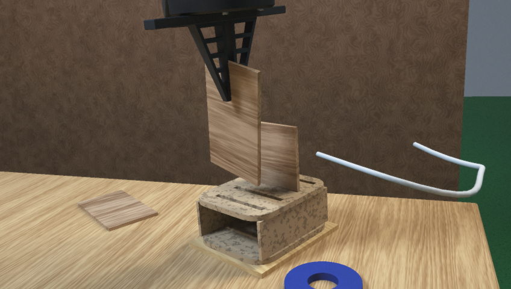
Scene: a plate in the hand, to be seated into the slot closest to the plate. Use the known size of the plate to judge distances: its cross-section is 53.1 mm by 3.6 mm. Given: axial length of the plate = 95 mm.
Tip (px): [234, 172]
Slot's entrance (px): [239, 201]
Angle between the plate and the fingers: 15 deg
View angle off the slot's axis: 68 deg
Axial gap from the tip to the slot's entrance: 25 mm
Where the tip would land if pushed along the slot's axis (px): [237, 201]
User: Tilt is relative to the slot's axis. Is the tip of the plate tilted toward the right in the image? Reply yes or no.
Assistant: no
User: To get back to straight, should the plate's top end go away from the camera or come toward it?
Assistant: Away
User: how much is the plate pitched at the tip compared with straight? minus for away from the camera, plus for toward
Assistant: -15°
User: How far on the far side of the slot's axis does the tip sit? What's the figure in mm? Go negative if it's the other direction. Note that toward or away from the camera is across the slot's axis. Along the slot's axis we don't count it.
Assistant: 0
